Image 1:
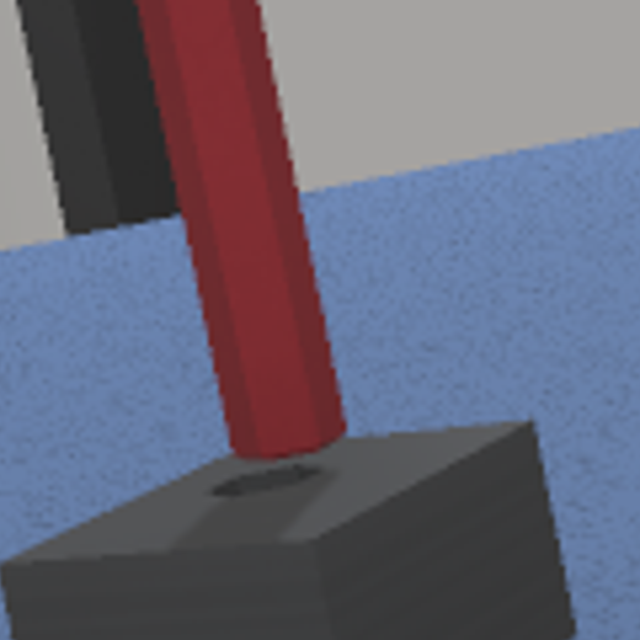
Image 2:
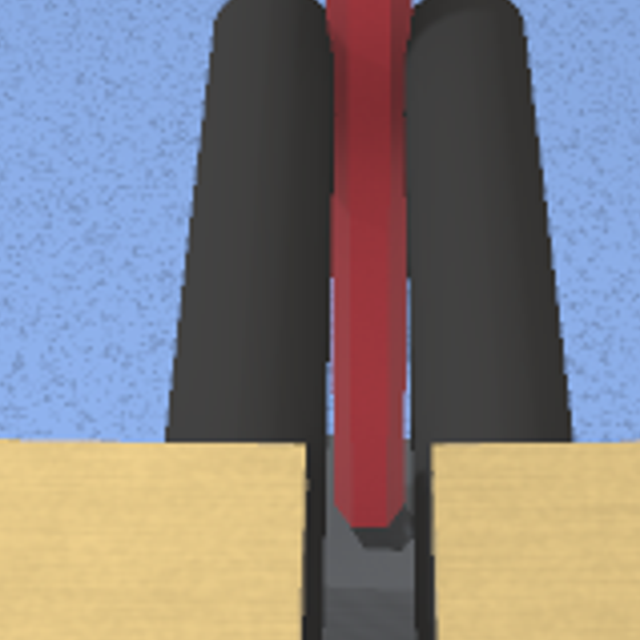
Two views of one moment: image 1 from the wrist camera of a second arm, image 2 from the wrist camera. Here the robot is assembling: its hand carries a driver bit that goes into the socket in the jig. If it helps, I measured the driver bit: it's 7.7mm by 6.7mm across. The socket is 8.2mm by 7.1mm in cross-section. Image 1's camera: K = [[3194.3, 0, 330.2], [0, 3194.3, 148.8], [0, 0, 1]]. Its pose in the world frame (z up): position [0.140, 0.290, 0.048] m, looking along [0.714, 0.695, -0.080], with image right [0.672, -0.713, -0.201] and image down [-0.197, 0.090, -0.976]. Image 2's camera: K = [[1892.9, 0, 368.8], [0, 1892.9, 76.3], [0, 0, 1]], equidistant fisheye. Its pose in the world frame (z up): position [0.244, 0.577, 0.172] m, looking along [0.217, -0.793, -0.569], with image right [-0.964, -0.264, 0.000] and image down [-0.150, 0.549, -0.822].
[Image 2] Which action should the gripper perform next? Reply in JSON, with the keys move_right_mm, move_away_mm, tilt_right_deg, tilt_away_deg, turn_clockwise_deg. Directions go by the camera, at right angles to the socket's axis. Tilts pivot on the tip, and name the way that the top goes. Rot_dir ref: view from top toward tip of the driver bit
{"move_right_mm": 1.8, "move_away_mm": -1.4, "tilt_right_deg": 0, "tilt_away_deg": 0, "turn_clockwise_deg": 3}
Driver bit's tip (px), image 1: [291, 449]
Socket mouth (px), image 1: [263, 480]
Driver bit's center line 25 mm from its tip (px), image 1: [212, 73]
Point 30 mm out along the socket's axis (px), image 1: [168, 27]
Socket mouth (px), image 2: [385, 526]
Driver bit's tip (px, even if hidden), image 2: [369, 508]
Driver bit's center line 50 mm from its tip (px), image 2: [369, 155]
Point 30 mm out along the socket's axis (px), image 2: [386, 331]
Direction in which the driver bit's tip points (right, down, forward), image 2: [0.00, 0.82, 0.57]
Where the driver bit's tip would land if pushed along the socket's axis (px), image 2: [369, 517]
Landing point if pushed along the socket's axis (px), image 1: [296, 471]
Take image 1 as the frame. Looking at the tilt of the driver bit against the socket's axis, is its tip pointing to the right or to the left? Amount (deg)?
0.0°
